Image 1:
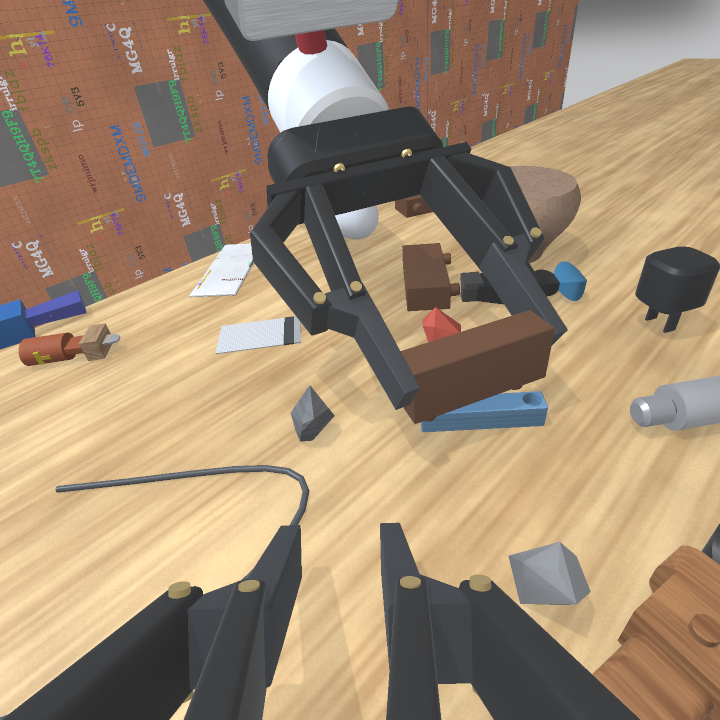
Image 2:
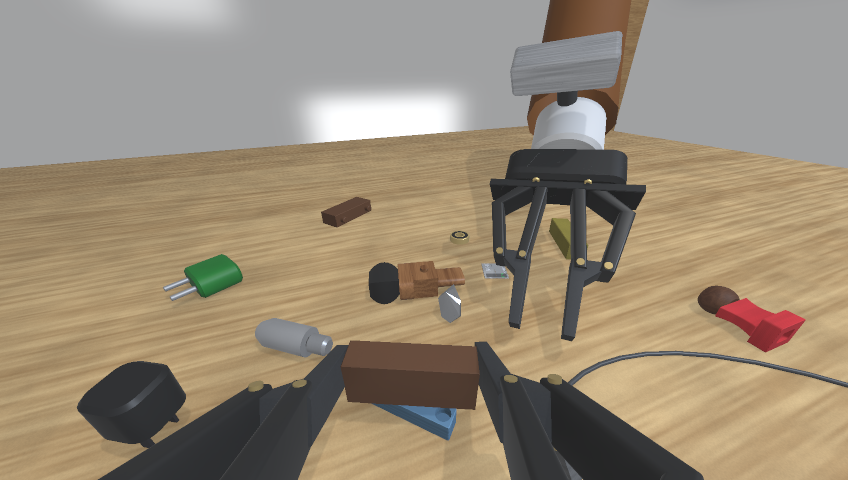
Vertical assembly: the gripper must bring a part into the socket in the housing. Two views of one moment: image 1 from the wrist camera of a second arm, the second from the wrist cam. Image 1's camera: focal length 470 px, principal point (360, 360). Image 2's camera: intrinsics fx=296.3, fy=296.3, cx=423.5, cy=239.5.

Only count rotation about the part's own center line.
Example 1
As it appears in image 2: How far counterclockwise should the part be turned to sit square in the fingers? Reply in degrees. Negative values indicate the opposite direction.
4
